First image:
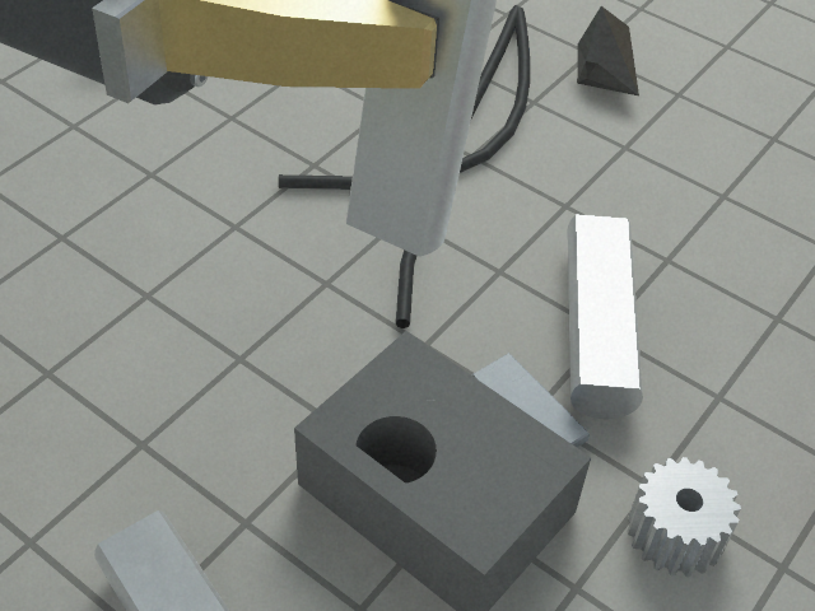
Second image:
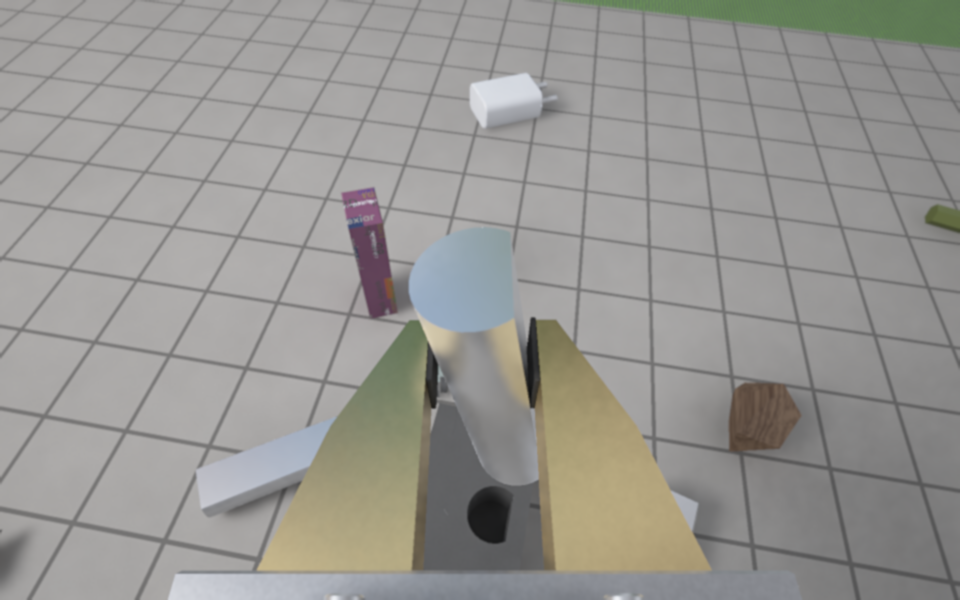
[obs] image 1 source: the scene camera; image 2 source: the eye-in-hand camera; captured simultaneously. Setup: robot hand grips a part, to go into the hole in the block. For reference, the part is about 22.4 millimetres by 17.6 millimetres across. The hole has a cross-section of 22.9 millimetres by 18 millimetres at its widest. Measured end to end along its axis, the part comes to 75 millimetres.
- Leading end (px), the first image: [396, 226]
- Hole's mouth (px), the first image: [395, 449]
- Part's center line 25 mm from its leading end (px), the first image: [413, 130]
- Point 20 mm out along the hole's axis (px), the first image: [397, 407]
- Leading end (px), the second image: [516, 444]
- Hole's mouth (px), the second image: [494, 514]
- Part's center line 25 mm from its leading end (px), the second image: [507, 405]
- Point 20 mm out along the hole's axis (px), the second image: [497, 501]
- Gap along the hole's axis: 88.3 mm
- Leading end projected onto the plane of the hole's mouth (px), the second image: [497, 519]
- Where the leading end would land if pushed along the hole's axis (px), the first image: [387, 449]
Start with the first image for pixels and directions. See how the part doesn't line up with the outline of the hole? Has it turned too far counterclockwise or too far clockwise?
counterclockwise
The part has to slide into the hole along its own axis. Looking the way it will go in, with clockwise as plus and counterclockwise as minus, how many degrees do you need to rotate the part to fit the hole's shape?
+12°
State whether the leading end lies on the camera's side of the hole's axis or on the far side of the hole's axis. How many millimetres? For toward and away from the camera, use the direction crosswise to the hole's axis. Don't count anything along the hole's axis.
0.1 mm to the camera's side
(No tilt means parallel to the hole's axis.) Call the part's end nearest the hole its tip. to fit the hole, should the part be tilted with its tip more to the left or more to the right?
right
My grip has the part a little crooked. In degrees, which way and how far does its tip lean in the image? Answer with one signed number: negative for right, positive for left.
6°
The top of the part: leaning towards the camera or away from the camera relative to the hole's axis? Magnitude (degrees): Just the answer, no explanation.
9 degrees away
